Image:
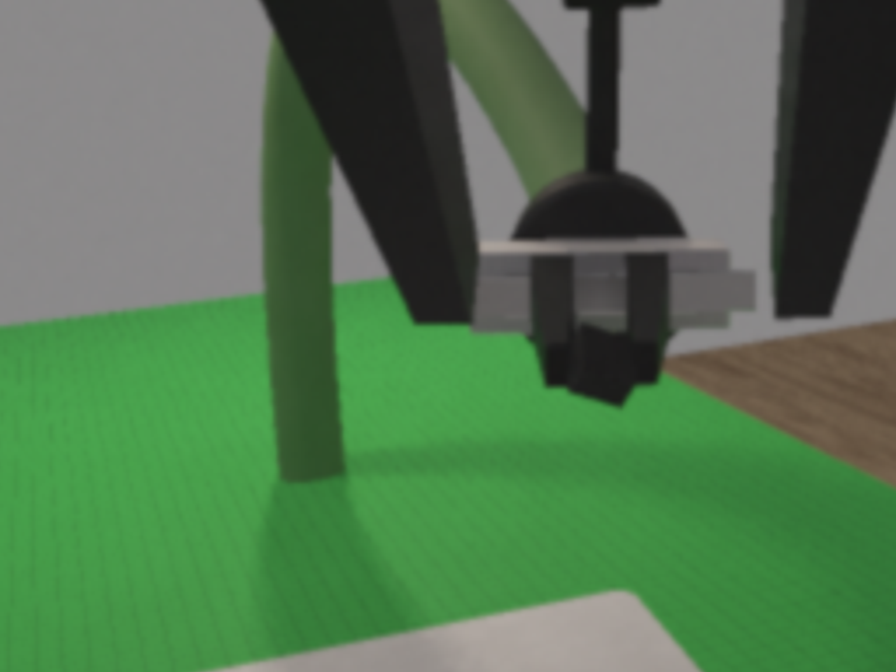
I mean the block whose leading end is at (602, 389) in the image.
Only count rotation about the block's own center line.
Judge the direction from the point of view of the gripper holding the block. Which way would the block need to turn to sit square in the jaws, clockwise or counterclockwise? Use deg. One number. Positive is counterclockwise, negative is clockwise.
-25
